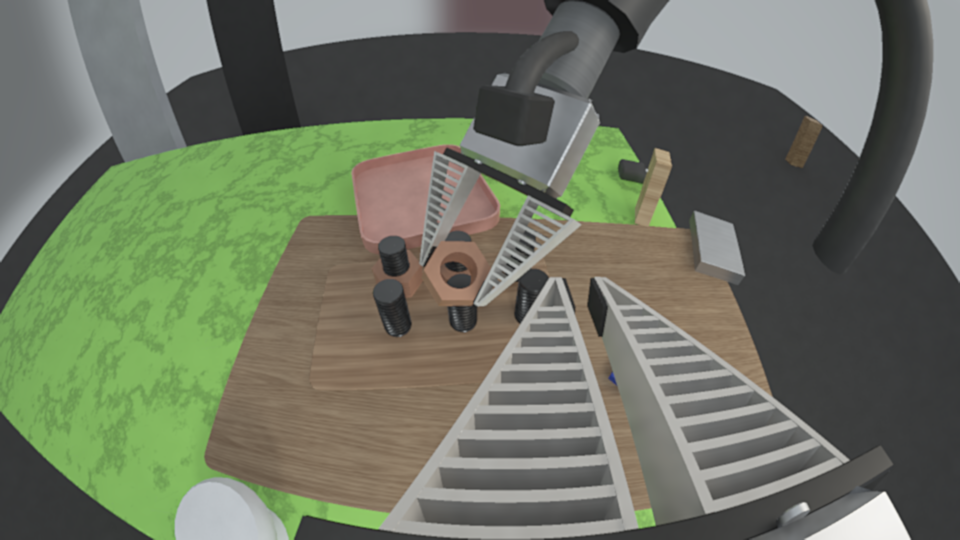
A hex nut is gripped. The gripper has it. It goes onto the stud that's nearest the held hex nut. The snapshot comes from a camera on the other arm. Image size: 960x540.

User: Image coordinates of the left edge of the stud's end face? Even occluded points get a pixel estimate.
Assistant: [446, 285]
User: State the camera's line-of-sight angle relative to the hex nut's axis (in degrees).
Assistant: 17
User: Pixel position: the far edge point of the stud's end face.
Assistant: [461, 273]
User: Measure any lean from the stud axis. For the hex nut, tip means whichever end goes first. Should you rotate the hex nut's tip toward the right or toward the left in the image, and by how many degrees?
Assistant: Toward the right, 10°
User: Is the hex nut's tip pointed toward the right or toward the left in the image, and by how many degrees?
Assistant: Toward the left, 10°
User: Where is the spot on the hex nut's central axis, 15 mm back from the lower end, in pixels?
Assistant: [457, 272]
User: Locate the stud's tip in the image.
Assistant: [461, 284]
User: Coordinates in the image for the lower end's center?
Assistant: [453, 278]
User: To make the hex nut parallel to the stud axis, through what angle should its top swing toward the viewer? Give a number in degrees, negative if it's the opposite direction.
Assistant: -27
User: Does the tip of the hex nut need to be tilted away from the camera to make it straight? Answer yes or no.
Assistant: no
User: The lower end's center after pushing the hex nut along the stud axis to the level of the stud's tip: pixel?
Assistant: [454, 290]
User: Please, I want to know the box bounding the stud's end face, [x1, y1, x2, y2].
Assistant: [446, 273, 476, 296]
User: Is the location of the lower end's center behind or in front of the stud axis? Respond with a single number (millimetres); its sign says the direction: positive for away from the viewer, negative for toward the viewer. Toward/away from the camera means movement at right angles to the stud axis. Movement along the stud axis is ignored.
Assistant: -5.4
